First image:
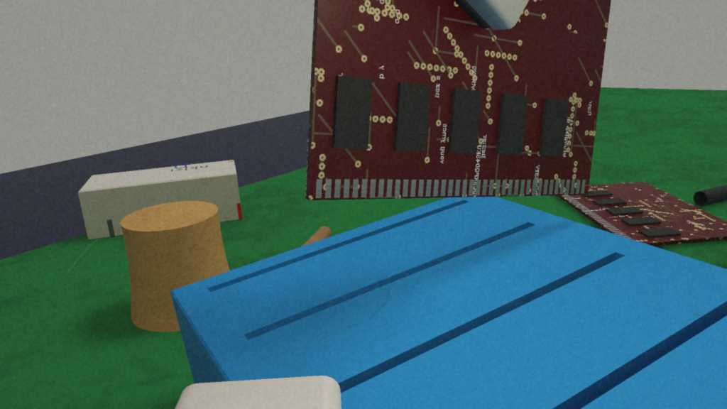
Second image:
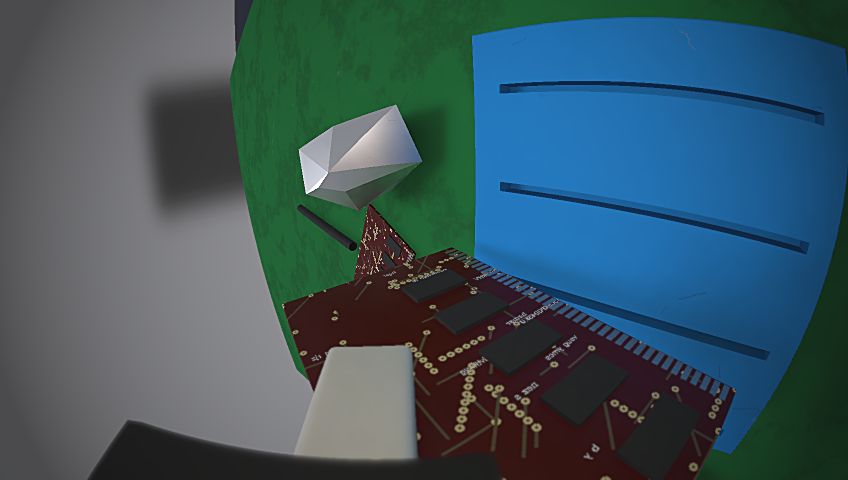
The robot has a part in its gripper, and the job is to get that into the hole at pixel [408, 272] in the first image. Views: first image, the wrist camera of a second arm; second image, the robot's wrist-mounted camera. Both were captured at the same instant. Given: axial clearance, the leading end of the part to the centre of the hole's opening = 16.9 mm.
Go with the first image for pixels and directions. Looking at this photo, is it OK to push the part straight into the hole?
No. Swing the part's rear end 9° left and 13° toward the camera, pivoting on its leading end. Shift the part 15.0 mm left and 2.3 mm toward the camera. Then push it straight in.
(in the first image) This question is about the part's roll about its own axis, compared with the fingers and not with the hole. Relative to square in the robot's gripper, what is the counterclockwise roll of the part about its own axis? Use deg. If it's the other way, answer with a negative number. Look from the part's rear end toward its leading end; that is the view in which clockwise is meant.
-1
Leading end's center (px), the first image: (468, 196)
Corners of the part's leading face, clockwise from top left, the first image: (313, 199), (578, 194), (583, 195), (317, 200)
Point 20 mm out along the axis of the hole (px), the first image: (400, 192)
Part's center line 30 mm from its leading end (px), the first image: (480, 60)
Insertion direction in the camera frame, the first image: [0.12, 0.93, 0.34]
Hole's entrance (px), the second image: (628, 315)
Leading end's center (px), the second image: (562, 304)
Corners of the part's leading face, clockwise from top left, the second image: (456, 248), (728, 384), (724, 391), (456, 253)
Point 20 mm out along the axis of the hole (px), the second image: (608, 359)
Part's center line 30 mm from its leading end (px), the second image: (445, 373)
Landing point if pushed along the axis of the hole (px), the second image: (586, 277)
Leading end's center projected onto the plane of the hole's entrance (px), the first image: (472, 263)
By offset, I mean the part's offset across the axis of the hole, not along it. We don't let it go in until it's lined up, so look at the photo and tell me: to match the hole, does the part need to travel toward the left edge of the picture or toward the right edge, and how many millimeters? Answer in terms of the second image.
Toward the right edge, 13.8 mm
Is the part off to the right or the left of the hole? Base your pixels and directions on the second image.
It's off to the left.
